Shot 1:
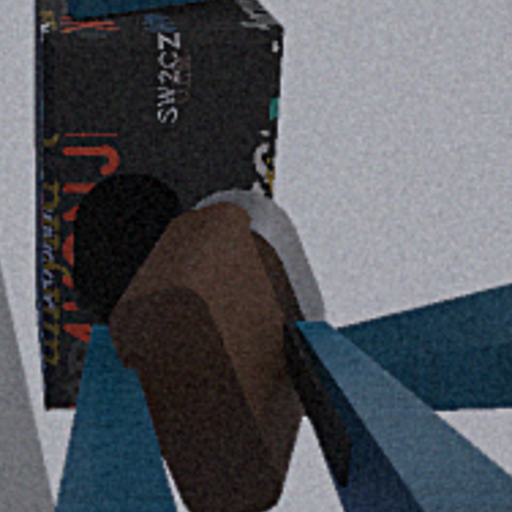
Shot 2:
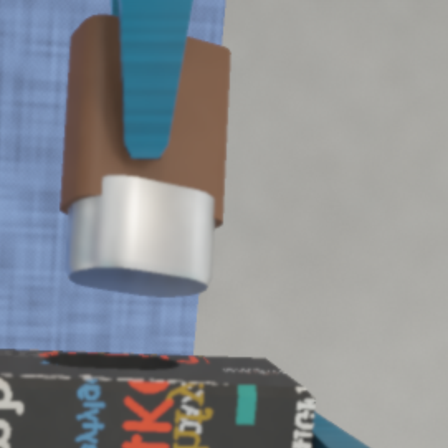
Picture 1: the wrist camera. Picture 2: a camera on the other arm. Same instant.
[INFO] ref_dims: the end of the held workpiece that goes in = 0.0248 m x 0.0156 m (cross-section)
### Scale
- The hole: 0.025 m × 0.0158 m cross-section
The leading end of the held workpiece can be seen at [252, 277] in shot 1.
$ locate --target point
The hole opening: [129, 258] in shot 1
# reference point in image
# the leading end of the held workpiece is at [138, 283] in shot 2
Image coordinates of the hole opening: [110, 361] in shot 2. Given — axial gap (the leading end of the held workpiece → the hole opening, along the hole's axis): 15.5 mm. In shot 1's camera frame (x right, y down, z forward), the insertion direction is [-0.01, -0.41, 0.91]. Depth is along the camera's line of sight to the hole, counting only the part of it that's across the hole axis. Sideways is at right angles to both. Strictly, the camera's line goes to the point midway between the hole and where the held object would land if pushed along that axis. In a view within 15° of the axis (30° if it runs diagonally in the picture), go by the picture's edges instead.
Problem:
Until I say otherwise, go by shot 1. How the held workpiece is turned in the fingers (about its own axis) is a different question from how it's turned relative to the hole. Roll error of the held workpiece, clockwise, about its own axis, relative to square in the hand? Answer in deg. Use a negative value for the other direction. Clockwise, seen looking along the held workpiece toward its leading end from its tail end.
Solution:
-24.1

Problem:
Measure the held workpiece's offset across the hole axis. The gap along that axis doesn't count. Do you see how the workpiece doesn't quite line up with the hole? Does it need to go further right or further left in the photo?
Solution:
It needs to go further left.

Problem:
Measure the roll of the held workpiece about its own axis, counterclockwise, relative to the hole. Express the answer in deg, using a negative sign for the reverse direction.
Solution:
24.3

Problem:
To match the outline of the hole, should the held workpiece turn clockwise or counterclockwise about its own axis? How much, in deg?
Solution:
Clockwise, 24.3°

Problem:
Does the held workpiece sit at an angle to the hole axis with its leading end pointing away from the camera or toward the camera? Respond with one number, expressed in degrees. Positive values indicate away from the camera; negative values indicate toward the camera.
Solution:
7.8

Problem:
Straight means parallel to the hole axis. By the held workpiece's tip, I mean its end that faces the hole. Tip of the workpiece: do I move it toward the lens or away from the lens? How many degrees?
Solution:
Toward the lens, 7.8°
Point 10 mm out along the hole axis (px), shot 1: [136, 285]
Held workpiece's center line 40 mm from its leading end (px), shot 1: [195, 408]
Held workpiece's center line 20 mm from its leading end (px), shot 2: [144, 163]
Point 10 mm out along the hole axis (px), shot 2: [113, 306]
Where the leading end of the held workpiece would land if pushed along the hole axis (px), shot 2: [132, 376]
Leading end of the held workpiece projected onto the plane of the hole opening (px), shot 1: [233, 235]
